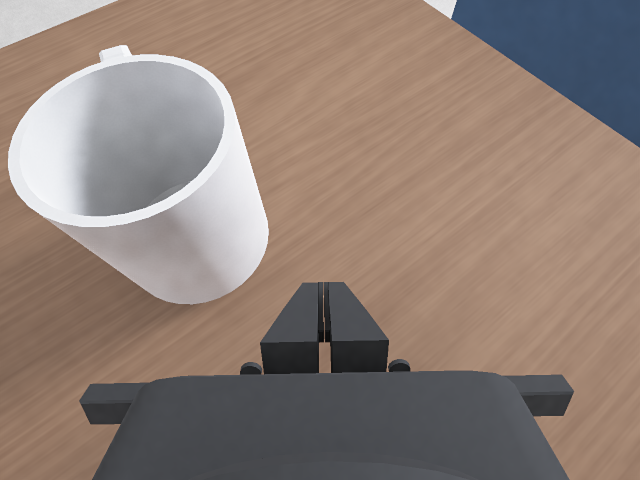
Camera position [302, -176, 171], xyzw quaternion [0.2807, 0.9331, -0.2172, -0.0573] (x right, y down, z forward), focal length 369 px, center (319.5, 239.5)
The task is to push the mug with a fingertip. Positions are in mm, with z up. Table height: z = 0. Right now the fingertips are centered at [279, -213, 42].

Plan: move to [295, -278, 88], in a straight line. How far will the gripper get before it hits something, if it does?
About 43 mm

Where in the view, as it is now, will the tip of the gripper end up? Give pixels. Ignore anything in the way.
[163, 100]

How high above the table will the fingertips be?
88 mm

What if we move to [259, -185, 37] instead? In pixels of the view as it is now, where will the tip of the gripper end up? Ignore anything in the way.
[412, 324]

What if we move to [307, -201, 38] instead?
[275, 361]

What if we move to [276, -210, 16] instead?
[334, 308]

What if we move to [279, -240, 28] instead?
[288, 246]

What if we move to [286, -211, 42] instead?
[310, 302]

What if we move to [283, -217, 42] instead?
[308, 284]

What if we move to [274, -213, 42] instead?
[333, 280]
